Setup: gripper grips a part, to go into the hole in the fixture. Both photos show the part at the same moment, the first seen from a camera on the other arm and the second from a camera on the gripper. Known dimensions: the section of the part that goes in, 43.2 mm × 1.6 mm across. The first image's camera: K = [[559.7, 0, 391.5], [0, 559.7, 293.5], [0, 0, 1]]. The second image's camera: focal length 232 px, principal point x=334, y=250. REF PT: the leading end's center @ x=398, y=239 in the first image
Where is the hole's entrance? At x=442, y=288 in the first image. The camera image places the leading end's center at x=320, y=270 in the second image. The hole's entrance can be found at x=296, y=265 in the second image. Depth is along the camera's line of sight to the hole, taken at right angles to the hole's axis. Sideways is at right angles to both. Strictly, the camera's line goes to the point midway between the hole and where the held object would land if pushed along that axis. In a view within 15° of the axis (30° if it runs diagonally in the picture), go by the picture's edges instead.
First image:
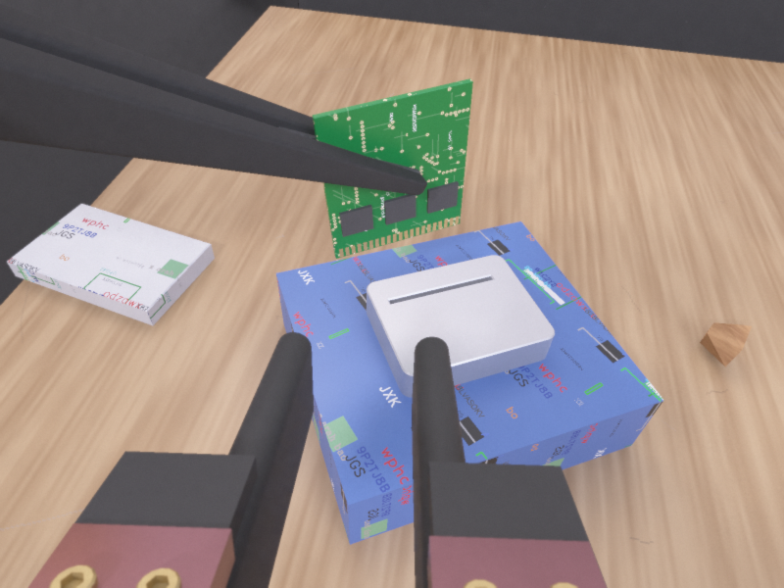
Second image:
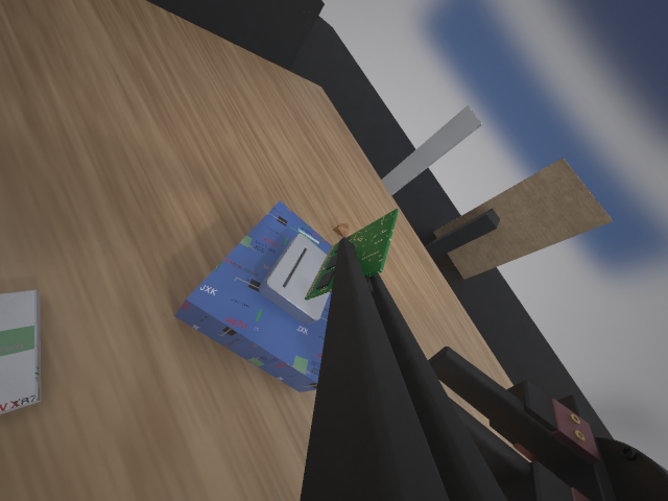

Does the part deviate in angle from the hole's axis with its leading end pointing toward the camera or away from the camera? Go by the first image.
Away

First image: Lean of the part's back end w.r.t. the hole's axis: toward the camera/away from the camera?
Toward

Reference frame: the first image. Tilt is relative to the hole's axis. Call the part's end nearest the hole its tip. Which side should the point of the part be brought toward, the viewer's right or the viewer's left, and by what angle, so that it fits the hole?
The viewer's left, 3°

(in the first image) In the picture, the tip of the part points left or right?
right

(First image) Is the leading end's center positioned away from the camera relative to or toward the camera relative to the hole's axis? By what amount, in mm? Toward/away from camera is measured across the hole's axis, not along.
Toward, 14.7 mm

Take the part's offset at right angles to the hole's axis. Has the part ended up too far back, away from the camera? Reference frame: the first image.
No
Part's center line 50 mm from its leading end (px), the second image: x=386, y=237
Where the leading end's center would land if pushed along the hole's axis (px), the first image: x=393, y=311
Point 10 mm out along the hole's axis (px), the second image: x=303, y=259
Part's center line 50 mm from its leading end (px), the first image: x=394, y=105
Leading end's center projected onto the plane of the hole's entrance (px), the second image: x=289, y=291
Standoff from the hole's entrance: 35.6 mm
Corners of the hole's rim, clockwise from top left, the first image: x=388, y=299, x=490, y=275, x=493, y=278, x=390, y=303

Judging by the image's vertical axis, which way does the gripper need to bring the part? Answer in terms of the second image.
Up

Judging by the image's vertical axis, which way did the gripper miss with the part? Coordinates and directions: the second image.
Down

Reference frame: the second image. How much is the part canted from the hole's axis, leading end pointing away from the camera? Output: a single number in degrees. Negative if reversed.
+4

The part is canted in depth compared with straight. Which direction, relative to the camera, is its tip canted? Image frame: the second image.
Away from the camera
